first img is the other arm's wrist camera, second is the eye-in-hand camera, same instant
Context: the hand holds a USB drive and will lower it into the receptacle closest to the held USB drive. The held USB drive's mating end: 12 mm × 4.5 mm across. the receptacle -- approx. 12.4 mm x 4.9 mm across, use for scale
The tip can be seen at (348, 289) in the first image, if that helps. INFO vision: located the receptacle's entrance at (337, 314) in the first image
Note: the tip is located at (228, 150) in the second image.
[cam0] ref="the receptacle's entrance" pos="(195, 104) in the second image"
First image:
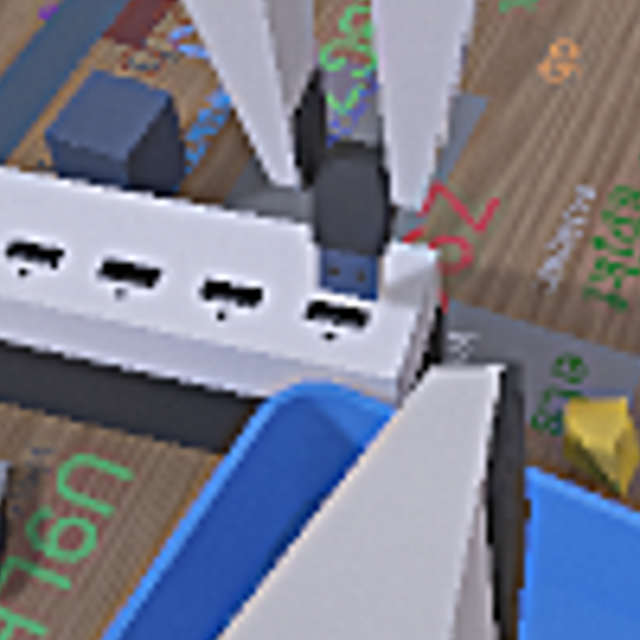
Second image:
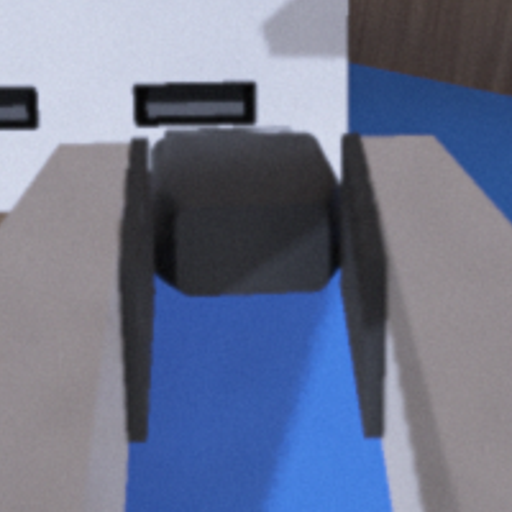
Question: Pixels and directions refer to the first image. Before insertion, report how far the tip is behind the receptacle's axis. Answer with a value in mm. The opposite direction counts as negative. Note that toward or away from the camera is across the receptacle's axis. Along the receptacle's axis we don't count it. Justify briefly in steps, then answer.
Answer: The first image: tip at (348, 289), receptacle at (337, 314)
The second image: tip at (228, 150), receptacle at (195, 104)
Let g be the gap along the axis, d the offset away from the first image's camera, and s the offset to the right in the first image
s ≈ 2.8 mm
In the first image it looks 4.4 mm out along the axis: 0.59 g + 0.81 d - 0.01 s = 4.4
In the second image it looks 4.3 mm out along the axis: 0.44 g - 0.82 d - 0.37 s = 4.3
Solving: g = 9.5 mm, d = -1.4 mm
=> -1.4

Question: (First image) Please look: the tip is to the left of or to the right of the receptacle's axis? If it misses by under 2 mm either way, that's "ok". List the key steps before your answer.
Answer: Tip at (348, 289), receptacle at (337, 314)
Gap along the axis ≈ 9.5 mm
Pushed straight in, it lands at (352, 318)
Its miss has a component of 14.6 px to the right
Scale that way ≈ 5.17 px/mm
Offset = 14.6 / 5.17 = 2.8 mm
=> Right

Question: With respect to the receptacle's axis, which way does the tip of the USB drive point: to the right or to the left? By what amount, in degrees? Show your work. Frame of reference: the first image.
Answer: Tip at (348, 289)
30 mm back along its center line: (356, 158)
If it were straight, that would be at (336, 185)
The difference has a component of 23.5 px to the right
At about 5.75 px/mm, that's 23.5 / 5.75 = 4.1 mm
Its rear end leans asin(4.1 / 30) = 8° that way, so its tip points to the left
=> Left, 8°

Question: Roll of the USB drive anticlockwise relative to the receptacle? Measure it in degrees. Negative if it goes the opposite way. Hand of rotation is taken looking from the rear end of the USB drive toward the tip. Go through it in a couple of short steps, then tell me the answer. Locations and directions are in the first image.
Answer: Across its tip, its midline runs from (318, 282) to (379, 296)
Matched to the receptacle, that would run from (318, 282) to (379, 296)
So it's rolled about 0°
=> 0

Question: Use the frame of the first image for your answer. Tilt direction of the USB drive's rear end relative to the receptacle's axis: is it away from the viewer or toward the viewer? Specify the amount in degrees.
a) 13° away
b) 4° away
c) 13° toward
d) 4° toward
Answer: a

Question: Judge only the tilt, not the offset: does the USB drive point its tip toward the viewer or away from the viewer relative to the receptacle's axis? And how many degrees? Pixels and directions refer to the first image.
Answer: Toward, 13°
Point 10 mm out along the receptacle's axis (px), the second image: (194, 151)
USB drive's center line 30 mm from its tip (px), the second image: (251, 244)
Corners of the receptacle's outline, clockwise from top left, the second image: (131, 83), (257, 80), (257, 125), (134, 127)
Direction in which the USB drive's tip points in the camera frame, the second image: [-0.02, -0.11, 0.99]
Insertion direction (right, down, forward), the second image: [0.02, -0.36, 0.93]
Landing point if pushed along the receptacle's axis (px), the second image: (226, 106)
